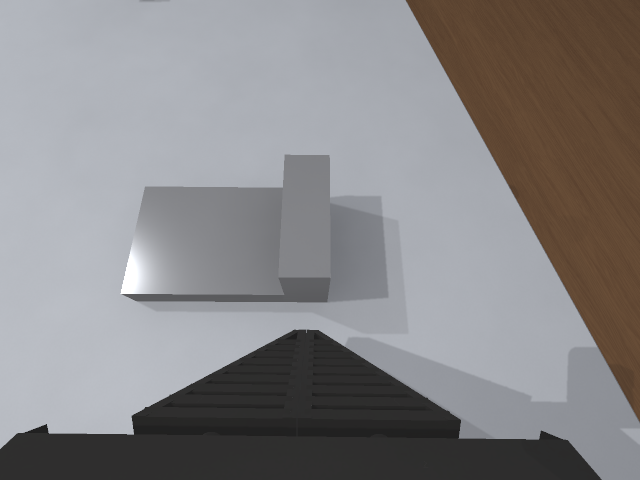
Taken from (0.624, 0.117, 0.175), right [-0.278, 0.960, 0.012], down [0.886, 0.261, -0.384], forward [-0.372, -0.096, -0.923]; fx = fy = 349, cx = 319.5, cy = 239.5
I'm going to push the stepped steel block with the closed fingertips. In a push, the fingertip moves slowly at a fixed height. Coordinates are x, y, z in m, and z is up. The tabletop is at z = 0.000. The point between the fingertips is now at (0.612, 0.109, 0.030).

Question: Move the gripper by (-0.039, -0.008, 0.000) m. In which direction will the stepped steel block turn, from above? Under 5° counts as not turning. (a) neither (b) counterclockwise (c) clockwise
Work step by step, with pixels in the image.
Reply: The push goes from (306, 347) to (313, 254).
In the image, it goes mostly up.
The center of mass is at (253, 238). Projected to the push's height, it's at (247, 224).
The push's line passes right of the center of mass.
Pushing up, right of the center of mass, turns it counterclockwise.
Answer: b

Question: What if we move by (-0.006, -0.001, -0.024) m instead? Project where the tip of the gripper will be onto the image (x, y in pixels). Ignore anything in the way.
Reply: (309, 339)

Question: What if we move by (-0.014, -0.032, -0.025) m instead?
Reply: (253, 303)

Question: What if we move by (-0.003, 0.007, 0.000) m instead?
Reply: (326, 344)

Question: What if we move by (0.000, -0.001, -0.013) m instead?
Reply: (303, 349)

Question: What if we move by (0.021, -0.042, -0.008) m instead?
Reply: (191, 371)
